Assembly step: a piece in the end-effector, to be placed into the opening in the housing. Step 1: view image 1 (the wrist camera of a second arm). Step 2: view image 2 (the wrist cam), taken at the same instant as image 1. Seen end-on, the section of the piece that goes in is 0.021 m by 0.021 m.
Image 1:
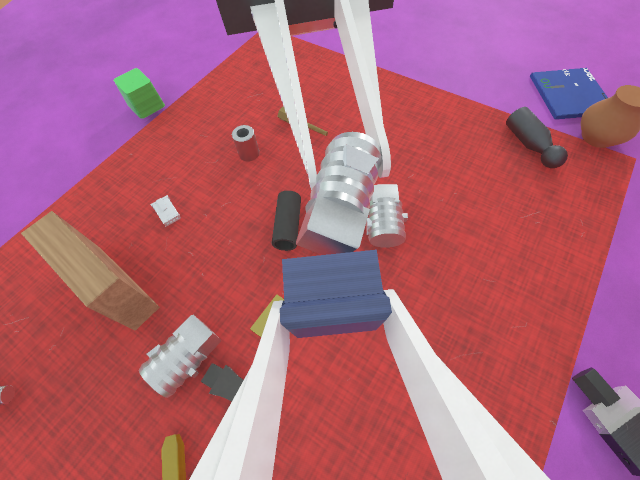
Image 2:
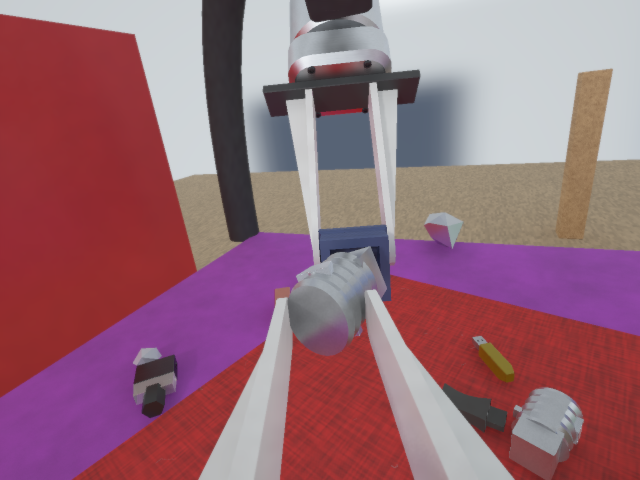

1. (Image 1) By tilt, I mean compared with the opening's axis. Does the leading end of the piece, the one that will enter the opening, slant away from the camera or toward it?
toward

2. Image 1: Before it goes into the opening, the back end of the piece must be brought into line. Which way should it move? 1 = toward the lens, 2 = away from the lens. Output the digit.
1

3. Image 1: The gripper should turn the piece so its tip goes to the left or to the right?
So the tip goes to the right.

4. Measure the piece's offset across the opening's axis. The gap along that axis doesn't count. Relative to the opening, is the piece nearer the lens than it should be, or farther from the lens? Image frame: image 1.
Nearer

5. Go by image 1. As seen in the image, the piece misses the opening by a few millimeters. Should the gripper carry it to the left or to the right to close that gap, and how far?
To the right, 1 mm

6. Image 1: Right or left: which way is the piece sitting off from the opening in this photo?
left
